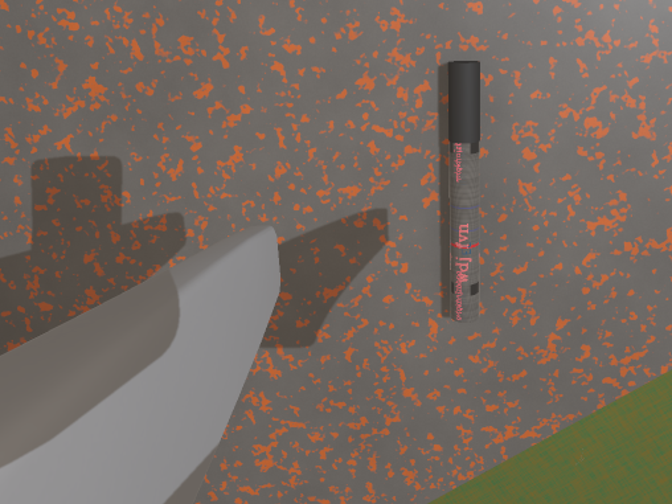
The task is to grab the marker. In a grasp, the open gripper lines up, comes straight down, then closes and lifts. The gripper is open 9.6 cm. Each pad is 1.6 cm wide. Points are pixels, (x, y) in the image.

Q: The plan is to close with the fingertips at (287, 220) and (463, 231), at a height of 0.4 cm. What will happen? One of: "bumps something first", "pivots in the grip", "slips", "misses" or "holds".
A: bumps something first
